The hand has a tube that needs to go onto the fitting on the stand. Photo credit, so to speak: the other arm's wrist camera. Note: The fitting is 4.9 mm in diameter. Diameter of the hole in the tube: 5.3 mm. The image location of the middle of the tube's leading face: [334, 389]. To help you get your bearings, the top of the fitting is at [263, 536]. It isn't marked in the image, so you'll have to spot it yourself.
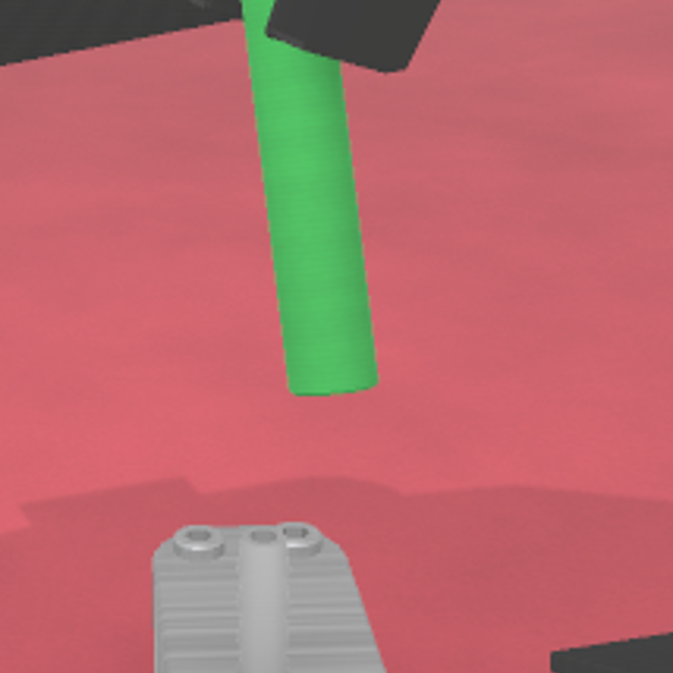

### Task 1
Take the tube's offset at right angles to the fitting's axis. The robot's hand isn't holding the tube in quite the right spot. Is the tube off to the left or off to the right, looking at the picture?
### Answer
It's off to the right.
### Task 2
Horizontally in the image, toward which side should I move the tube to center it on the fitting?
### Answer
The left.
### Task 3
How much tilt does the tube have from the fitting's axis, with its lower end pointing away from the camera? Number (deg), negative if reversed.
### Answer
-15.3
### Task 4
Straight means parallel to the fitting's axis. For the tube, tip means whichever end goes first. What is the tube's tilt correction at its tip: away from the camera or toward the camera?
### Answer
The tip needs 15.3° away from the camera.
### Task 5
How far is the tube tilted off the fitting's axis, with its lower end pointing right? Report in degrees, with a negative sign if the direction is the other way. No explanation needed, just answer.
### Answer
7.2
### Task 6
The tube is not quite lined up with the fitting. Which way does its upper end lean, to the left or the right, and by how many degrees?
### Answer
To the left, 7.2°
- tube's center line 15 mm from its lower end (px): [312, 214]
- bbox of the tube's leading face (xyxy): [289, 382, 379, 397]
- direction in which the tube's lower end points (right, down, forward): [0.12, 0.99, 0.01]
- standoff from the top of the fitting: 15.7 mm
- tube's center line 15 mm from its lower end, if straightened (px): [336, 221]
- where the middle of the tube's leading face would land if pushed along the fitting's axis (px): [331, 555]
